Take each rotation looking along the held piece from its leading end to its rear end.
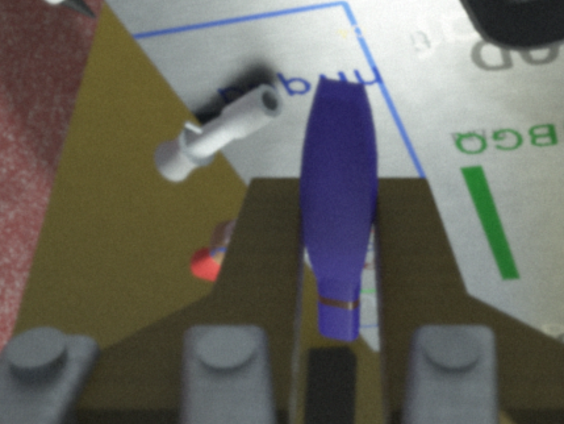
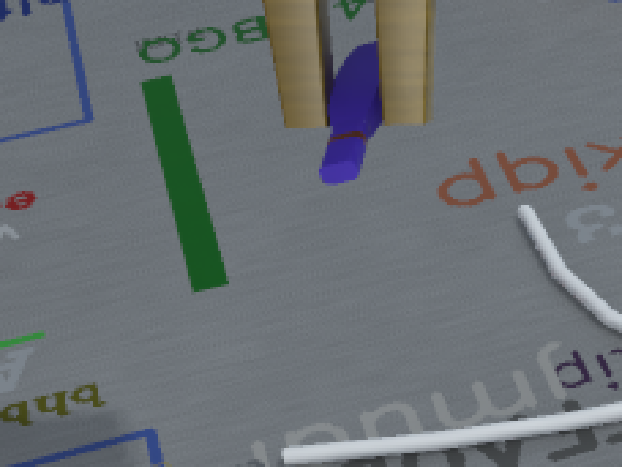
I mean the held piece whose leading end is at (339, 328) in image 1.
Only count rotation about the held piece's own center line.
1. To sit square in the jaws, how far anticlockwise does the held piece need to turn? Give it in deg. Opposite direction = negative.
-12
